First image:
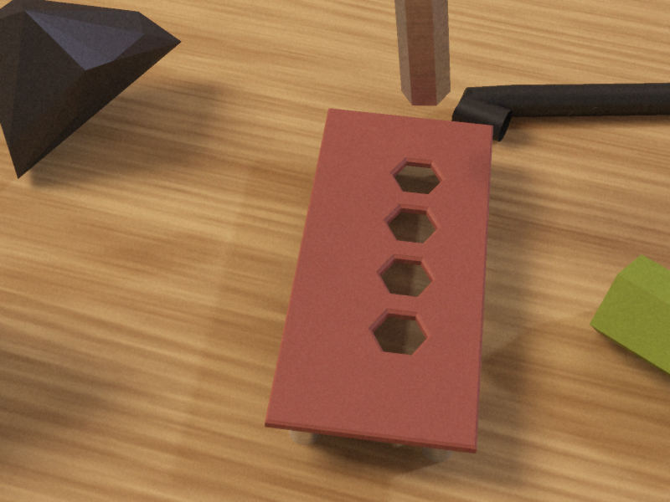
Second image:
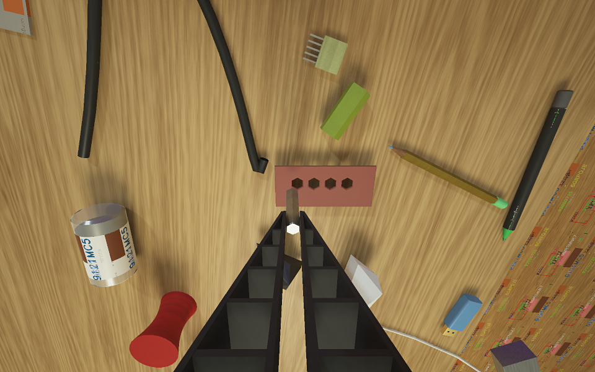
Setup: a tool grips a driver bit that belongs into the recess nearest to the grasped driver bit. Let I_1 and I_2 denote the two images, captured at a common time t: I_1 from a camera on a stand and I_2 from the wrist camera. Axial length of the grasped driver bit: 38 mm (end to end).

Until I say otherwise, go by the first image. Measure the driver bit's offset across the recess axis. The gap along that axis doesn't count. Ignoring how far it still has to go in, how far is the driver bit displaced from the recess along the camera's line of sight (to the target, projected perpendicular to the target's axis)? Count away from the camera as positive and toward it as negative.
+4 mm
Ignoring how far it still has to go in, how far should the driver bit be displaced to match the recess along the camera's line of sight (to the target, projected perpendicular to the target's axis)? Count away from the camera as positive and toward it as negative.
-4 mm
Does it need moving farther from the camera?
No.
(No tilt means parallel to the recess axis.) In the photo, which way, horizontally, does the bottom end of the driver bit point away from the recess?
Right
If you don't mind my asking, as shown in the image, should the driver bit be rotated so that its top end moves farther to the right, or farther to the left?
Its top end should move 7° farther to the right.
